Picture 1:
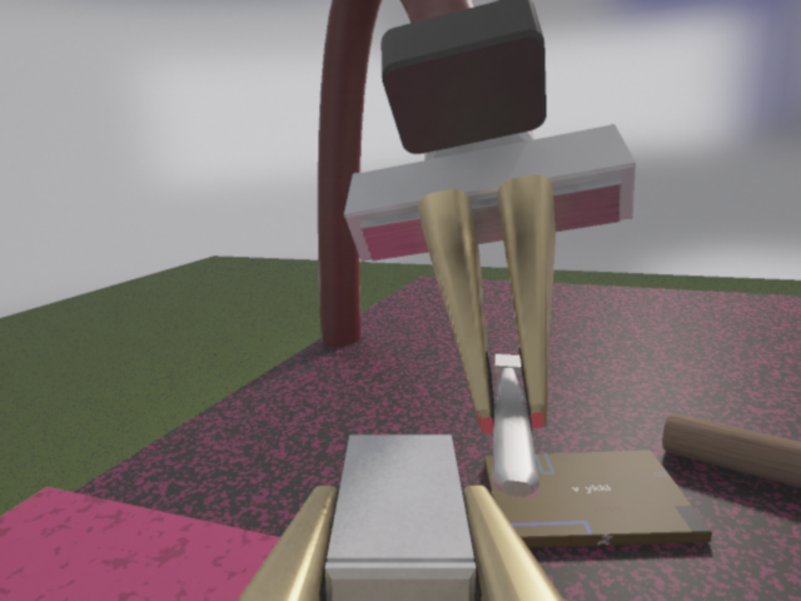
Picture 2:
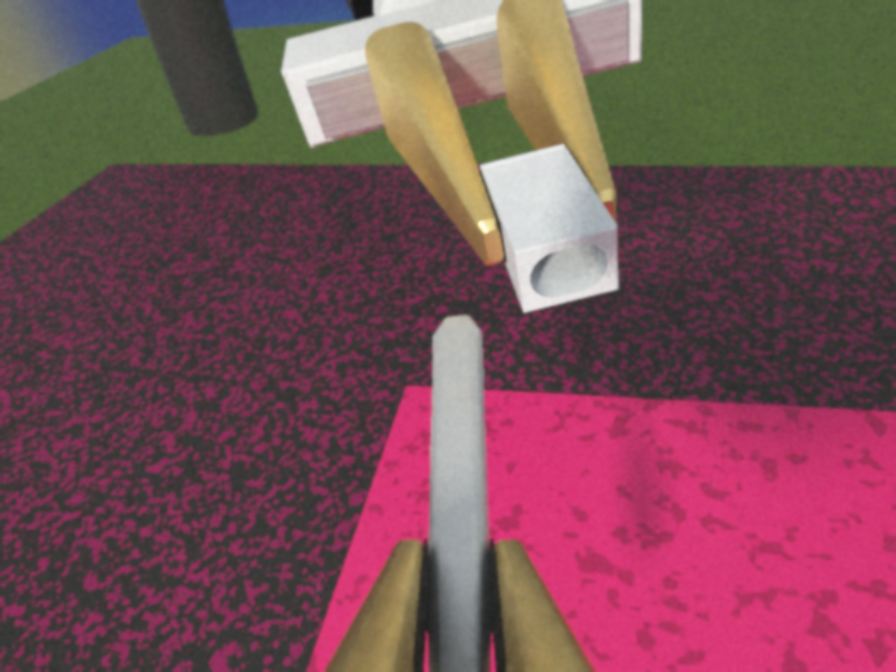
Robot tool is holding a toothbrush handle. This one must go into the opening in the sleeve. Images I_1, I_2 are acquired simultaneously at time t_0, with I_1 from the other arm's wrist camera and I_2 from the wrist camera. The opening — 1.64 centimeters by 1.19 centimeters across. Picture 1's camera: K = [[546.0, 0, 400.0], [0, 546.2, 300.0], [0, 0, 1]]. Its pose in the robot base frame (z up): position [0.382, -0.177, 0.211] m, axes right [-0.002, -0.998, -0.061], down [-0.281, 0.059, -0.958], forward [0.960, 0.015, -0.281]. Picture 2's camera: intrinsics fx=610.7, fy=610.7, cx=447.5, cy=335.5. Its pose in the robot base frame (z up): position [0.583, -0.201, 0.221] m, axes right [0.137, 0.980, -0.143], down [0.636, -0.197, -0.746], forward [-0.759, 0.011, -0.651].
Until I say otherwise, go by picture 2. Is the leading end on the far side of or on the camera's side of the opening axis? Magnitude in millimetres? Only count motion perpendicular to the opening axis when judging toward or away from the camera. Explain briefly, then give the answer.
Picture 2: leading end at [457, 321], opening at [568, 272]
Picture 1: leading end at [516, 488], opening at [400, 469]
Let g be the gap along the axis, d the offset away from picture 2's camera, and s the offset to the right in picture 2
s ≈ -25.1 mm
In picture 2 it looks -1.1 mm out along the axis: 0.65 g + 0.75 d + 0.11 s = -1.1
In picture 1 it looks -3.9 mm out along the axis: 0.53 g - 0.84 d + 0.11 s = -3.9
Solving: g = 0.6 mm, d = 1.7 mm
Final answer: far side, 1.7 mm
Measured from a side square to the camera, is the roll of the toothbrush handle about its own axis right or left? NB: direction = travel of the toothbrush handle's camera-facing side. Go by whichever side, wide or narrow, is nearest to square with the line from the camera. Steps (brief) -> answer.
Across its leading end, its midline runs from [443, 323] to [471, 319]
Square to the camera, that would run from [443, 321] to [471, 321]
So it's rolled about 11° left
Final answer: left
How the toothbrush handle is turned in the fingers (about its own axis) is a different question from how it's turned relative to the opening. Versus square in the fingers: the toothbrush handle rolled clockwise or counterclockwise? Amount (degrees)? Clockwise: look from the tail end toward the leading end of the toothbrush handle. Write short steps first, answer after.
Across its leading end, its midline runs from [443, 323] to [471, 319]
Square in the fingers, that would run from [443, 321] to [471, 321]
So it's rolled about 11° counterclockwise
Final answer: counterclockwise, 11°
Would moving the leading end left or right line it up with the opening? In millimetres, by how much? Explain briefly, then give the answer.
Leading end at [457, 321], opening at [568, 272]
Gap along the axis ≈ 0.8 mm
Pushed straight in, it lands at [457, 318]
Its miss has a component of 121.0 px left
Scale that way ≈ 4.82 px/mm
Offset = 121.0 / 4.82 = 25.1 mm
Final answer: right, 25.1 mm
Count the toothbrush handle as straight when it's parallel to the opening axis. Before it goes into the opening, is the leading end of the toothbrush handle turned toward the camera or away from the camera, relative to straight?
toward
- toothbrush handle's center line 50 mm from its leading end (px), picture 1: [511, 417]
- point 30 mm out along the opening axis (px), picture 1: [400, 406]
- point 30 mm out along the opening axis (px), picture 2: [619, 374]
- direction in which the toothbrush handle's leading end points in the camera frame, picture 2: [0.01, -0.80, 0.61]
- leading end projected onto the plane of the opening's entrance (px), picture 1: [517, 490]
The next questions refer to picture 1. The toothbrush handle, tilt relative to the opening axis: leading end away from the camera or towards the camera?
towards
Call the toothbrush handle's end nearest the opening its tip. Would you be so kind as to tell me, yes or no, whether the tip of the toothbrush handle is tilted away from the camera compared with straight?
No
